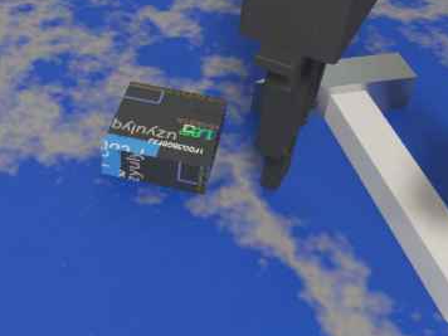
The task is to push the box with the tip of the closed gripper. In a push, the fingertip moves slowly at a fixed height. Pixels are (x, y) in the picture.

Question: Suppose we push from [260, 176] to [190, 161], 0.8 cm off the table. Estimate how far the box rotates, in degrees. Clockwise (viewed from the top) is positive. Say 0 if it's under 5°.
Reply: 16
